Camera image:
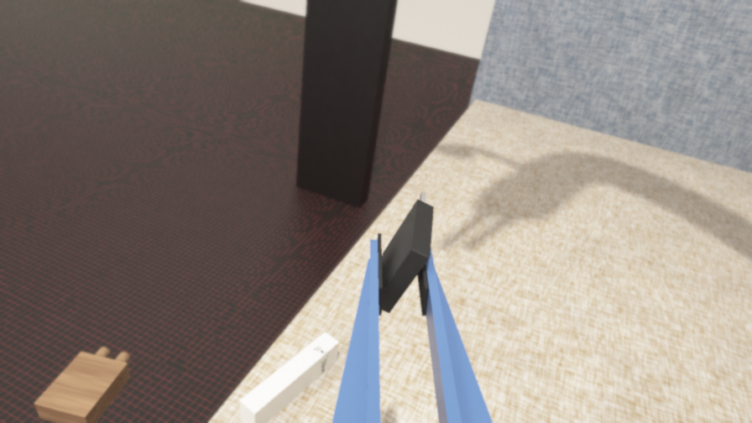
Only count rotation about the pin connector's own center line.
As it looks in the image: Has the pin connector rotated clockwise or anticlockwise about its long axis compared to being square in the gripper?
Clockwise
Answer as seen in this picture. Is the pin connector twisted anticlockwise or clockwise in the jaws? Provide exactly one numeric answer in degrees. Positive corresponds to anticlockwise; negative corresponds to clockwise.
-24
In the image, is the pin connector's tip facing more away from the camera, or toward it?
Away
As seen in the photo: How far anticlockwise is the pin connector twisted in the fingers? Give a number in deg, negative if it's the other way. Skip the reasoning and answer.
-24
